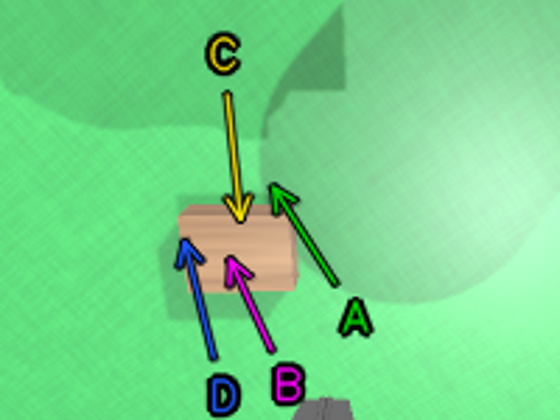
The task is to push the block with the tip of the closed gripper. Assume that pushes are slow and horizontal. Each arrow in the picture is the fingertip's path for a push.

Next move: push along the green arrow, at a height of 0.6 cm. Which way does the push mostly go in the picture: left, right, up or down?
up

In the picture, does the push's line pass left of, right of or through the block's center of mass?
Right of it

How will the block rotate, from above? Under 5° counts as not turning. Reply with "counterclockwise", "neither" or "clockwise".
counterclockwise
